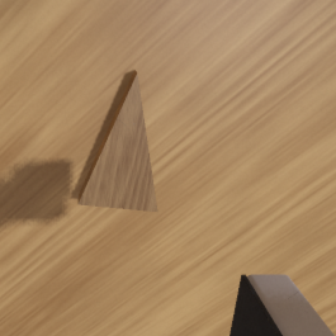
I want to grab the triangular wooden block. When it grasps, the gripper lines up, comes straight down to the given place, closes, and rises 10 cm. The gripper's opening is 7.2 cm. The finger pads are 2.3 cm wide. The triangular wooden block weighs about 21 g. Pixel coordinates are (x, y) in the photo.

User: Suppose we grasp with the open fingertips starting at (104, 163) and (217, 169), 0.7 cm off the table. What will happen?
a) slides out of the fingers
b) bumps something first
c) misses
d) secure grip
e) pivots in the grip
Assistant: b
